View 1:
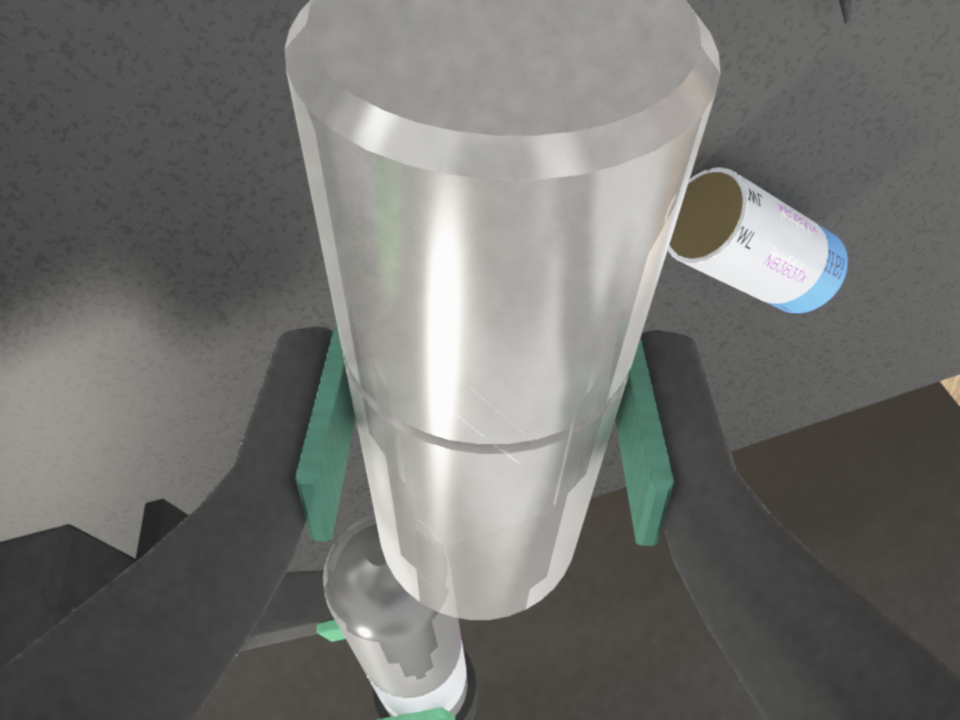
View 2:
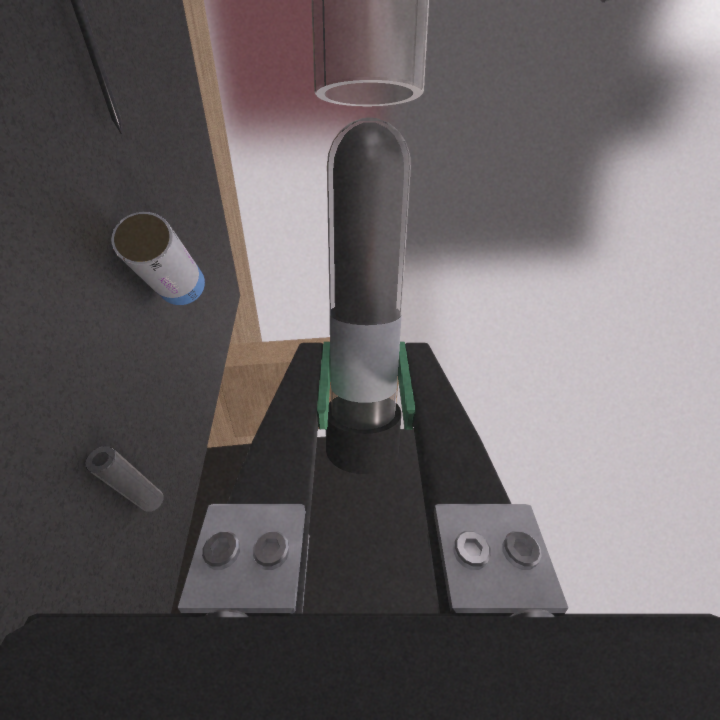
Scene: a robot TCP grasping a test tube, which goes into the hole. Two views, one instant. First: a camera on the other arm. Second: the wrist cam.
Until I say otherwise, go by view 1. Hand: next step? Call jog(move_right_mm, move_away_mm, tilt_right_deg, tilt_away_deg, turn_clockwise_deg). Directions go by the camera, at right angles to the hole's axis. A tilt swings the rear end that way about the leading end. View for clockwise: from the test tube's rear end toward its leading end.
jog(13.5, -0.2, -3, 0, 0)
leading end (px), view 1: [379, 552]
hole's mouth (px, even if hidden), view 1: [478, 522]
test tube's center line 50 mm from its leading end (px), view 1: [414, 654]
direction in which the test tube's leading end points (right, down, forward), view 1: [-0.02, -0.60, -0.80]
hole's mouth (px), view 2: [368, 94]
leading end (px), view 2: [369, 118]
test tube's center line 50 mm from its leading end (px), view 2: [364, 337]
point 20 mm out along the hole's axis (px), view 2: [367, 187]
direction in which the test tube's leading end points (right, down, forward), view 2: [0.01, -0.90, -0.43]
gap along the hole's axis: 7.1 mm
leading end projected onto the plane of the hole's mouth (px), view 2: [370, 78]
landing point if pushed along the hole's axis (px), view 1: [374, 530]
